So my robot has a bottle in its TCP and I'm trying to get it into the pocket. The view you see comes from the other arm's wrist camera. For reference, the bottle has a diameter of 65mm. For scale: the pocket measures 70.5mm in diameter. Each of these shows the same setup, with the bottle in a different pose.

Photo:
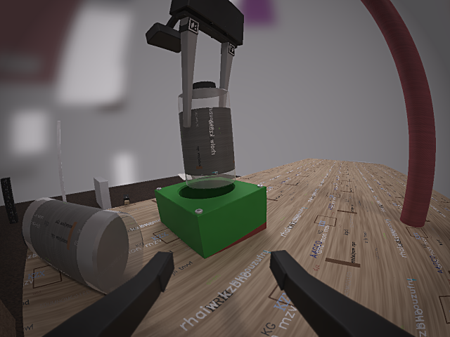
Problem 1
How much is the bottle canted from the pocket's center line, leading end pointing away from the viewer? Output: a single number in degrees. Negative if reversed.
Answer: 0
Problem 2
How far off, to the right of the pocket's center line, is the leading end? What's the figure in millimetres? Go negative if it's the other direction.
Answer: 7.5
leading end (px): (211, 182)
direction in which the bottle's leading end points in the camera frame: [0.08, 0.98, 0.21]

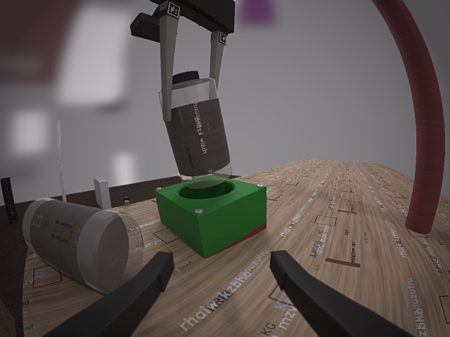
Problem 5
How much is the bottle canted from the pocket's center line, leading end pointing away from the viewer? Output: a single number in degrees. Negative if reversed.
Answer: 10
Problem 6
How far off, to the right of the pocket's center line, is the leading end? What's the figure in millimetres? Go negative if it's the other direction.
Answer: 3.3
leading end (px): (207, 176)
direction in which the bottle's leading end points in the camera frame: [0.18, 0.90, 0.39]

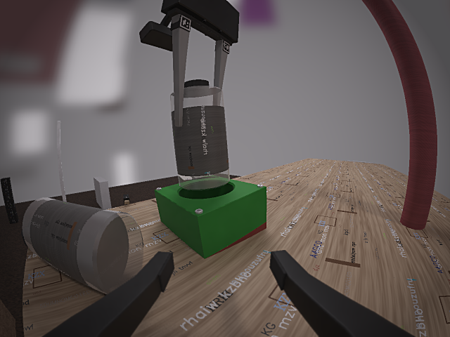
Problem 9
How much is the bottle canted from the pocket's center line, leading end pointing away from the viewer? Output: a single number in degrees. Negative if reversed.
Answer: 0
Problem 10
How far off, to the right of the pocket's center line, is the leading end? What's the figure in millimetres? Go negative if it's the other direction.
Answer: -0.9
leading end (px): (204, 182)
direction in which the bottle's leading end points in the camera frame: [0.08, 0.98, 0.21]

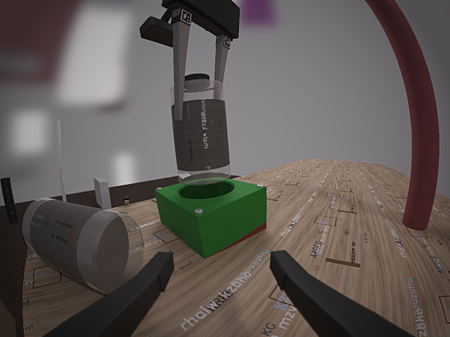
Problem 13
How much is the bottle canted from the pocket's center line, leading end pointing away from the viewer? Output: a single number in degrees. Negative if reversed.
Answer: 0
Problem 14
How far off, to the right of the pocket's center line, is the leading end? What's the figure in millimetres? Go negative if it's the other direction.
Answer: 0.0
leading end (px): (204, 178)
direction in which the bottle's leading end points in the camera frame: [0.08, 0.98, 0.21]

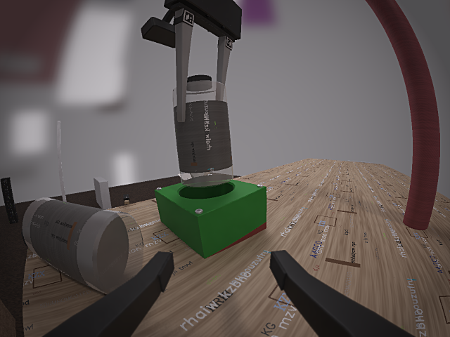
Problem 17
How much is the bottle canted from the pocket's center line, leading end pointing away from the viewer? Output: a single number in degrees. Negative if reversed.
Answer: -1
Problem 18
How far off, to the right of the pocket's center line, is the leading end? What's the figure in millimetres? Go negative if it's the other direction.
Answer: 2.9
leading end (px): (207, 180)
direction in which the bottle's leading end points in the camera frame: [0.09, 0.98, 0.19]
